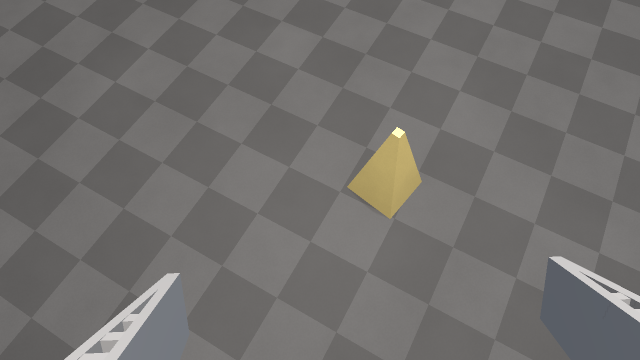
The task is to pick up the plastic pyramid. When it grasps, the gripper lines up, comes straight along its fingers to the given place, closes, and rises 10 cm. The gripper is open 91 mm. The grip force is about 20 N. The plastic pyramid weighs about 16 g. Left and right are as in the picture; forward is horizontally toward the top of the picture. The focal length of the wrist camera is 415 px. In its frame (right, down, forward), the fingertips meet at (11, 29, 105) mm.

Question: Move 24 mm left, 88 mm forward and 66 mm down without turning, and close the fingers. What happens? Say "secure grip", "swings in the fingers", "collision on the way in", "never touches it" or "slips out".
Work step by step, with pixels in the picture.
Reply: Open fingertips: (204, 147) and (388, 139)
Their height above the table: 36 mm
Way in: a finger hits the plastic pyramid at (399, 138).
Answer: collision on the way in

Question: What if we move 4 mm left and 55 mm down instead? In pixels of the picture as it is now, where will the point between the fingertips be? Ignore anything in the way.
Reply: (341, 328)

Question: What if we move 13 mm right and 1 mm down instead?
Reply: (415, 297)

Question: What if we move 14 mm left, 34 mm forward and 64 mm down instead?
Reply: (317, 248)

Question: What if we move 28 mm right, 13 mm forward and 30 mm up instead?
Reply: (511, 198)

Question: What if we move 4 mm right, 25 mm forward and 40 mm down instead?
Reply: (362, 251)

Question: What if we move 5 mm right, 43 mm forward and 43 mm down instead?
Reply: (362, 209)

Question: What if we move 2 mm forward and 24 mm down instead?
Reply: (358, 305)

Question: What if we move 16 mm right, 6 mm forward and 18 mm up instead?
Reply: (441, 252)
